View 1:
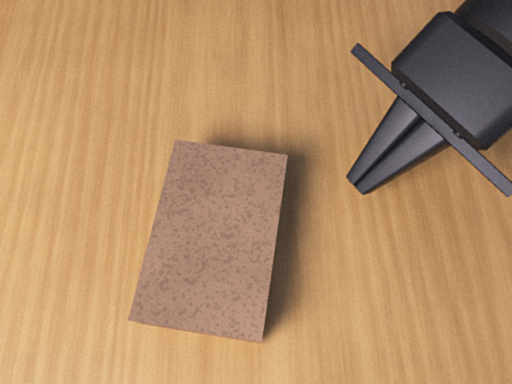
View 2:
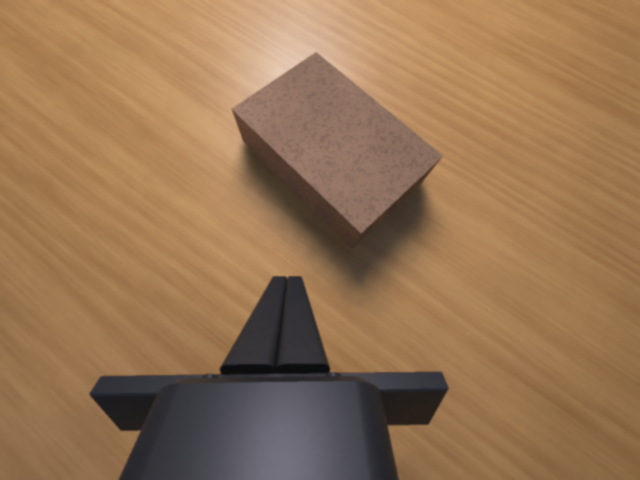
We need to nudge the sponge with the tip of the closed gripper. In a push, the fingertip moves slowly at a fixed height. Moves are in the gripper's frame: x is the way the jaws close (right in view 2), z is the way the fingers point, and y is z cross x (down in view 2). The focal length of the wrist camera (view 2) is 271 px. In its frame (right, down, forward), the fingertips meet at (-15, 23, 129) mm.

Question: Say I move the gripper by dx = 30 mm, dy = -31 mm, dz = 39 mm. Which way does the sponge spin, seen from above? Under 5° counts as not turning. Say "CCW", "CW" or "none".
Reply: CCW
